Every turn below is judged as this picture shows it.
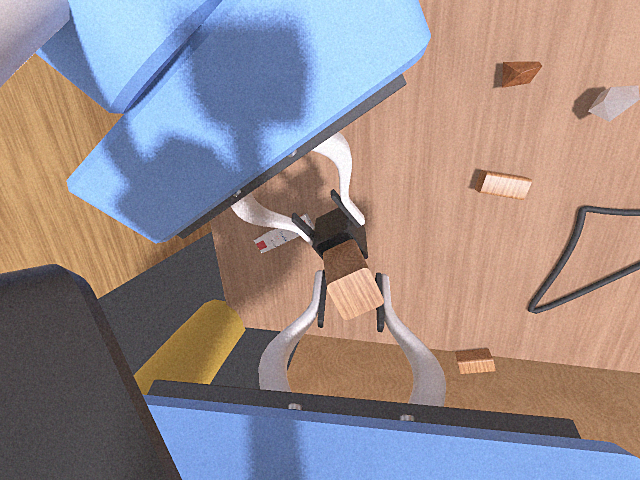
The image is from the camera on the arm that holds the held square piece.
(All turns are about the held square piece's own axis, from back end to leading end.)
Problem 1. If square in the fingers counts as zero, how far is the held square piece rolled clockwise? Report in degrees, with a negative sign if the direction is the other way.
-27
